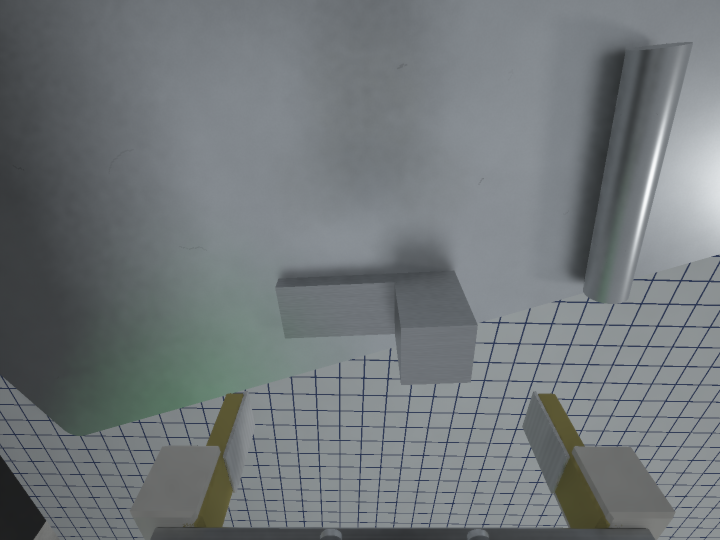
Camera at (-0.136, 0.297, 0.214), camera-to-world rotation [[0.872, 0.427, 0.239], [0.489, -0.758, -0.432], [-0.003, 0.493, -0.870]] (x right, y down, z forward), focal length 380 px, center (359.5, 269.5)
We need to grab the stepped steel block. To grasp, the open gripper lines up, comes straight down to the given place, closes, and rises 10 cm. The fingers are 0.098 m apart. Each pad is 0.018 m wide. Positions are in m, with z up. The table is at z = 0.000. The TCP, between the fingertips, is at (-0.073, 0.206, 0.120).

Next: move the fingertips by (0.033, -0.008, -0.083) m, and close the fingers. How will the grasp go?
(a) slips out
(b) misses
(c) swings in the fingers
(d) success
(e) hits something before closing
d
